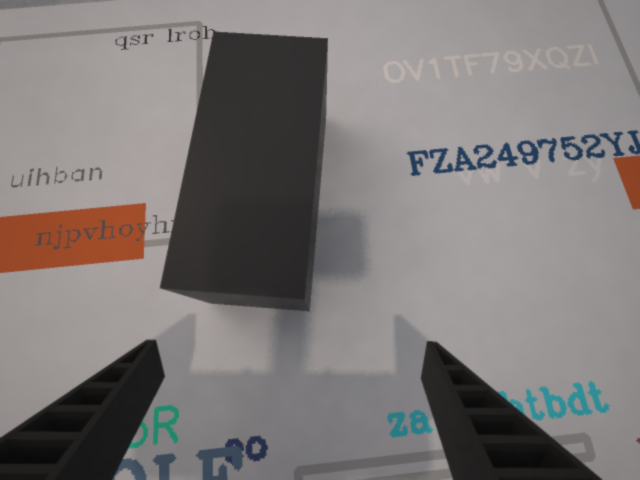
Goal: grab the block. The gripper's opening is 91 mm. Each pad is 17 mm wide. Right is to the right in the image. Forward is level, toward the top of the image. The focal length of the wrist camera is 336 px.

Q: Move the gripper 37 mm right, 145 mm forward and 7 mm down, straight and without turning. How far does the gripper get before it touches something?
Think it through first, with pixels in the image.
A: Path of the gripper's tip: (292, 359) to (376, 41)
Height above the table: 43 mm to 36 mm
After 18 mm, a finger hits the block at (175, 289).
Answer: About 18 mm

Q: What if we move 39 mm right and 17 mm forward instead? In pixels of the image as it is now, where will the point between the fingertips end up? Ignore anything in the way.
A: (401, 310)

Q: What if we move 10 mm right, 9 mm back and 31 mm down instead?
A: (320, 375)

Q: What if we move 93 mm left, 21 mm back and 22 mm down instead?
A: (57, 411)
